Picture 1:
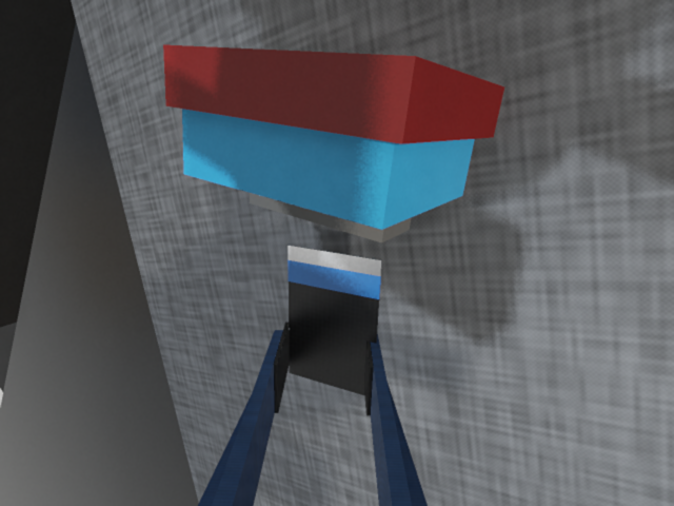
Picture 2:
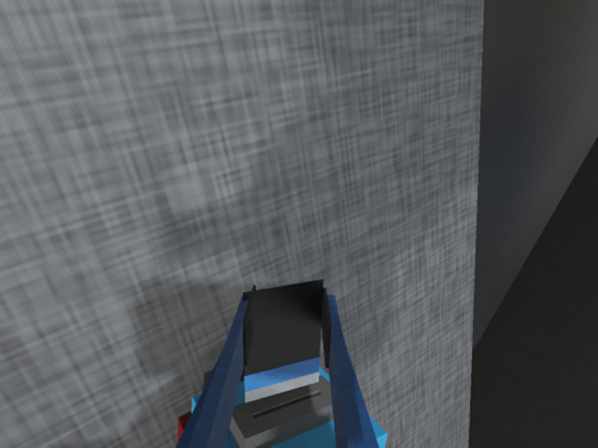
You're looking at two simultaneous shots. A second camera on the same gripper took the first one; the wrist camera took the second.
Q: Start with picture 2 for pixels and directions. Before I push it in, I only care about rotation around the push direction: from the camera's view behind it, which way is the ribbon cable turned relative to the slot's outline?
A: Clockwise
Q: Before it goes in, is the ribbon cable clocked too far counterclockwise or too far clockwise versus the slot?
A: clockwise
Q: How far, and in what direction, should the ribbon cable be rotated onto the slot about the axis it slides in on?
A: 9 degrees counterclockwise
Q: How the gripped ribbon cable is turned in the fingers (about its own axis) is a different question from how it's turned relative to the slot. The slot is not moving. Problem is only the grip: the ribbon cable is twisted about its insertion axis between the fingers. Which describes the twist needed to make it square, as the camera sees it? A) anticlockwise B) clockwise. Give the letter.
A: B
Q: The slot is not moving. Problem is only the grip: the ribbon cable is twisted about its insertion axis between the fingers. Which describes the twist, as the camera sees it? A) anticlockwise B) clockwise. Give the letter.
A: A
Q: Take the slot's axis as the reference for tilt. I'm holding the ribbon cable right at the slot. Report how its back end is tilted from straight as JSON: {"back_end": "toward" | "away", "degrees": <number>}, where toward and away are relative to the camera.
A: {"back_end": "toward", "degrees": 3}
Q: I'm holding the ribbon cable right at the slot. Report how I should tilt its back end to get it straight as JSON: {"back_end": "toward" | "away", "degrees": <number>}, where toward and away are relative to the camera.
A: {"back_end": "away", "degrees": 3}
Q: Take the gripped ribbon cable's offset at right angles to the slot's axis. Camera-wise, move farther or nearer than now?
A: Farther
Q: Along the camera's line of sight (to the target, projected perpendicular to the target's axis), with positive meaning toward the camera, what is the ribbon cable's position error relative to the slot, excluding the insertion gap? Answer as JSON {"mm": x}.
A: {"mm": 4.3}
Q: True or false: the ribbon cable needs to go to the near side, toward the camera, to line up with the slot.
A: False
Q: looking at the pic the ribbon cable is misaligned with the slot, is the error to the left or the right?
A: to the left
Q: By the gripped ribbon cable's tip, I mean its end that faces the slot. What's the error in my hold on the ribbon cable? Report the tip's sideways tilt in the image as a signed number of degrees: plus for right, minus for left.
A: 4°
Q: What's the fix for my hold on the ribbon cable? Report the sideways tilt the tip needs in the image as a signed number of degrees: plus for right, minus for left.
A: -4°
